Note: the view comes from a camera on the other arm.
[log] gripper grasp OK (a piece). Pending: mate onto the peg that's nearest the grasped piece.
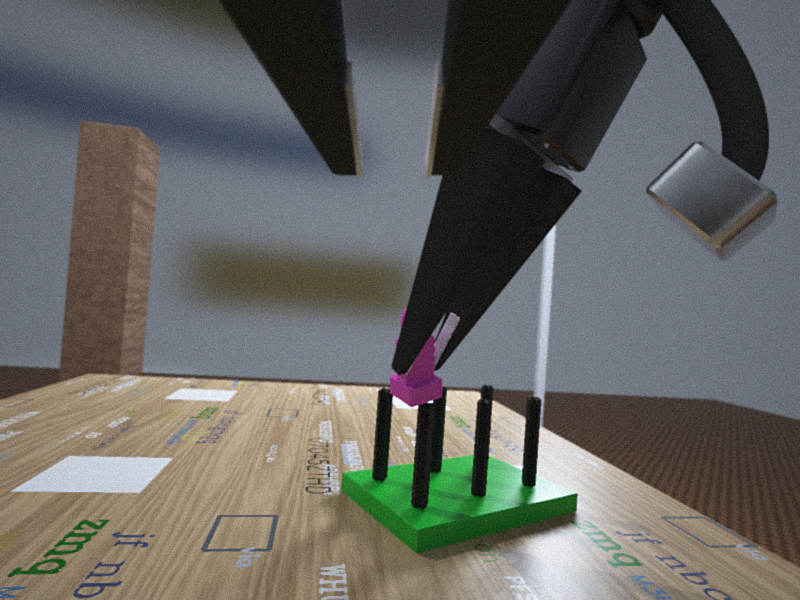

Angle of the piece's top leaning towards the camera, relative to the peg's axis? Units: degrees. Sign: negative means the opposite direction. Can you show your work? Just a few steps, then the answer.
If it were straight, the piece would be seen about 80° from end-on
It's seen about 63° from end-on
Its top leans 80 - 63 = 17° closer to the camera, so its leading end points farther from the camera
Answer: +17

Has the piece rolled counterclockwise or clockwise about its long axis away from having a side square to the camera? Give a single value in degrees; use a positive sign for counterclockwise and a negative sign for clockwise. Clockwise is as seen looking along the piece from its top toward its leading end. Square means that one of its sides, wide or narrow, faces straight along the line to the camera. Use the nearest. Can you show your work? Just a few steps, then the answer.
Across its leading end, its midline runs from (399, 400) to (431, 389)
Square to the camera, that would run from (396, 395) to (435, 394)
So it's rolled about 35° counterclockwise
Answer: +35

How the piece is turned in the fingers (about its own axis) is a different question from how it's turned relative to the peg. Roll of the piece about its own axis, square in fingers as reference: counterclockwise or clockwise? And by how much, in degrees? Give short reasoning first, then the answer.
Across its leading end, its midline runs from (399, 400) to (431, 389)
Square in the fingers, that would run from (403, 402) to (427, 388)
So it's rolled about 18° clockwise
Answer: clockwise, 18 degrees

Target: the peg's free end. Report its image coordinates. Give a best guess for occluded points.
(426, 402)

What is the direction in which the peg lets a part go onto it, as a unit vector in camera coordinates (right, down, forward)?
[-0.07, 1.00, -0.02]

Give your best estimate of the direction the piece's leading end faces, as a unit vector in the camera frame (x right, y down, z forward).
[0.02, 0.96, 0.27]

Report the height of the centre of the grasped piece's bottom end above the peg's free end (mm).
4.4 mm

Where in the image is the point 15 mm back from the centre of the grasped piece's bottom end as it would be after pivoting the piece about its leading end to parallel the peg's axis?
(417, 367)

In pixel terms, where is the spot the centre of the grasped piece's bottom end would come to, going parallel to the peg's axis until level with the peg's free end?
(415, 403)
